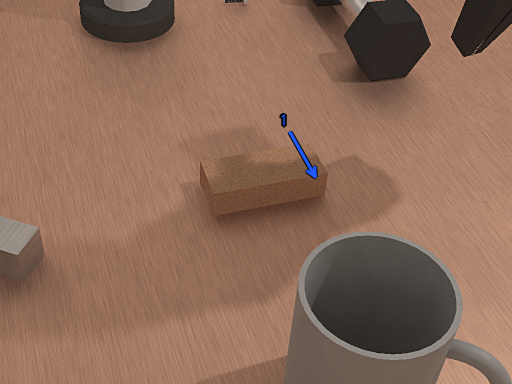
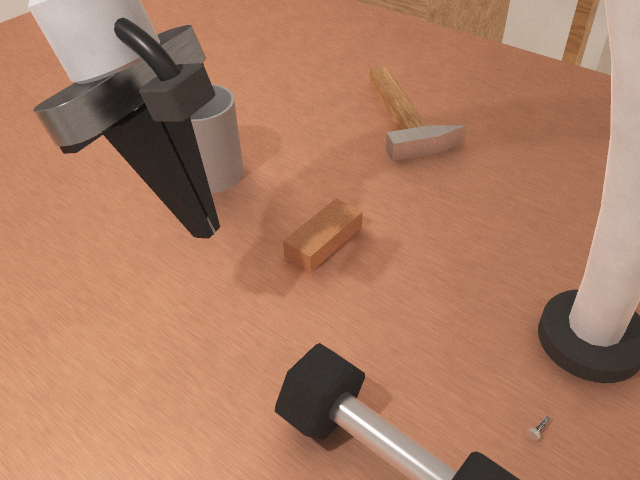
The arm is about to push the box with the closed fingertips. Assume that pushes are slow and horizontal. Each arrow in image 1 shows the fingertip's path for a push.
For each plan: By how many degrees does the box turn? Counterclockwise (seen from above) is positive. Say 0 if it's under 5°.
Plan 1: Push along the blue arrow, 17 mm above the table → -44
